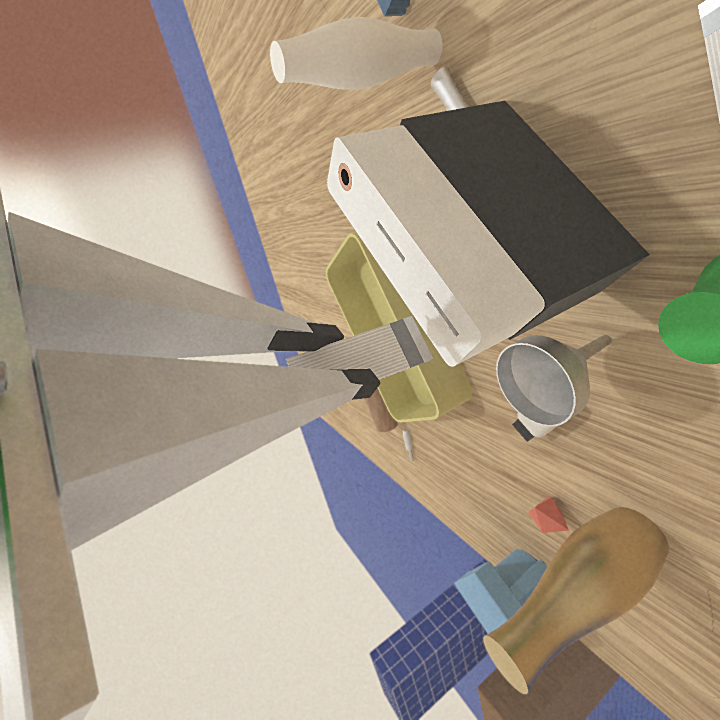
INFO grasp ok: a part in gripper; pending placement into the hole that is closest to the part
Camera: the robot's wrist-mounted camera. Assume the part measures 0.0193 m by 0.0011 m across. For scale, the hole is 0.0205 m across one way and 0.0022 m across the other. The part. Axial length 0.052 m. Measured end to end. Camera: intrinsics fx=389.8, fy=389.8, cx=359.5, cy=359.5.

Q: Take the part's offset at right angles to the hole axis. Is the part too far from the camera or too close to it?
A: Too far from the camera, by 9 mm.
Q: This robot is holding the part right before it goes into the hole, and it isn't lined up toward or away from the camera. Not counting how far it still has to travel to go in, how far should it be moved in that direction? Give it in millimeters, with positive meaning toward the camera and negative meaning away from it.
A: +9 mm
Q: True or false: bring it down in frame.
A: False
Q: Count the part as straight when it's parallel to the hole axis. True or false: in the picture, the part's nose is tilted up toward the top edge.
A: False
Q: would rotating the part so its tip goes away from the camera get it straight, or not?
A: yes
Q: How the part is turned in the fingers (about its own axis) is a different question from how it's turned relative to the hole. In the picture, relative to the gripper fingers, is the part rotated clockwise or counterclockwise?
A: It's rotated clockwise.
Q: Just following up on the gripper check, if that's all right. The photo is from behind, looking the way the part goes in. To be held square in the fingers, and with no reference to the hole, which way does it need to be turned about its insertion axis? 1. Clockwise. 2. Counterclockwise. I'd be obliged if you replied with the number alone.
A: 2
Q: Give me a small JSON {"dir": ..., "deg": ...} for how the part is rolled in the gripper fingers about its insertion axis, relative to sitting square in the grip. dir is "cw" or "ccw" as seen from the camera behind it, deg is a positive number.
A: {"dir": "cw", "deg": 17}
